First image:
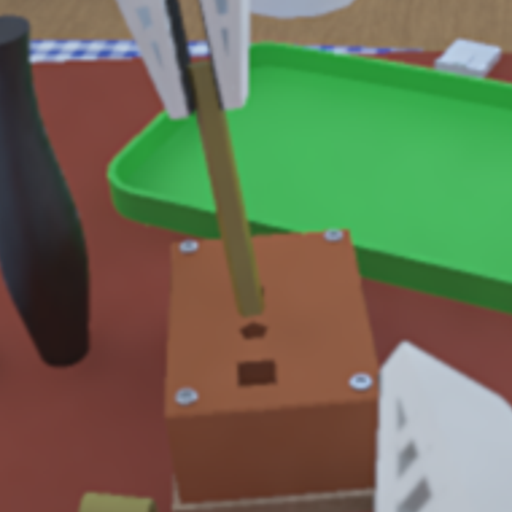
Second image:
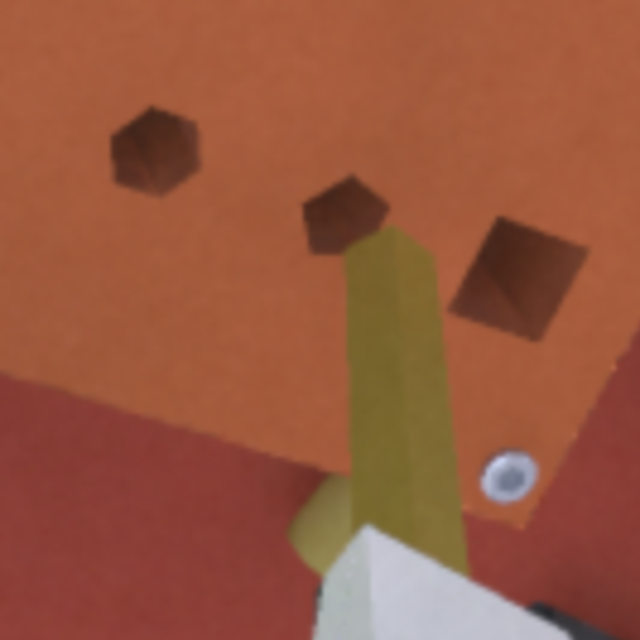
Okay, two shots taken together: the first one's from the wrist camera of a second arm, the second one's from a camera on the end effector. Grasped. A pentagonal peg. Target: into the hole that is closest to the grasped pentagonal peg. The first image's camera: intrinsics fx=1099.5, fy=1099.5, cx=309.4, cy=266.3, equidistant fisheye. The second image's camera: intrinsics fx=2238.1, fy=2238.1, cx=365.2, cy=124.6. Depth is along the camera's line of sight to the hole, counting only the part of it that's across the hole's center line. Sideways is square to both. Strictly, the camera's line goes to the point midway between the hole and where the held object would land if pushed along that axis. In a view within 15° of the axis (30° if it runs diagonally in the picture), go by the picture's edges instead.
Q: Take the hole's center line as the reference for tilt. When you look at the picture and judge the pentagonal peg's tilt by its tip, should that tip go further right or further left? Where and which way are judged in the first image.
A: The tip should go further left.

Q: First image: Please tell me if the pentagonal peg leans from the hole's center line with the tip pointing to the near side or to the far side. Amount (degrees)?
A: near side, 13°

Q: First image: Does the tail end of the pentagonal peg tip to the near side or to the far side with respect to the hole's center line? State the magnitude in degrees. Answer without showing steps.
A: far side, 13°

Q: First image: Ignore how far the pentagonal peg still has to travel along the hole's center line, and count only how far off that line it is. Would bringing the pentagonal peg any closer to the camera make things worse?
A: Yes

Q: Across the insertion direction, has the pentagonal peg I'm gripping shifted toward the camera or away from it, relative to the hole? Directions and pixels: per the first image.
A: It has shifted toward the camera.
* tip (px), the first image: [252, 311]
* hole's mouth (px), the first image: [253, 330]
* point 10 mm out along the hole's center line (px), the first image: [251, 301]
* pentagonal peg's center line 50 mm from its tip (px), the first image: [214, 131]
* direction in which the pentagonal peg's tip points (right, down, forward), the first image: [0.17, 0.92, 0.35]
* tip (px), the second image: [388, 265]
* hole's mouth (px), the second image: [344, 219]
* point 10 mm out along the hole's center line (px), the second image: [376, 271]
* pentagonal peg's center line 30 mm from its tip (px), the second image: [401, 462]
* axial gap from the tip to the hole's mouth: 7.8 mm
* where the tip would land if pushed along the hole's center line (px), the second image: [362, 225]
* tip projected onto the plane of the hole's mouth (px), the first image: [254, 335]
